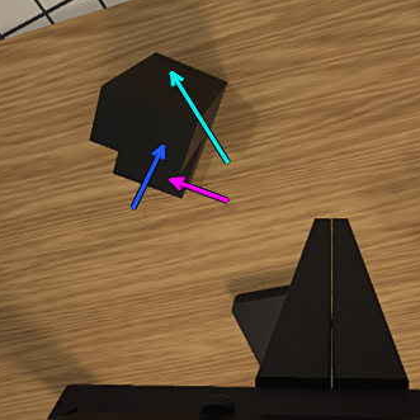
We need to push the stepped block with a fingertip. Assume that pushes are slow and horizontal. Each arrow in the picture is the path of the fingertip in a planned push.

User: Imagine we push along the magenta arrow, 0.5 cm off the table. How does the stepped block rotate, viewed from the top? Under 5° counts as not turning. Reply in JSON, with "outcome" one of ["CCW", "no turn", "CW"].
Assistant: {"outcome": "CW"}
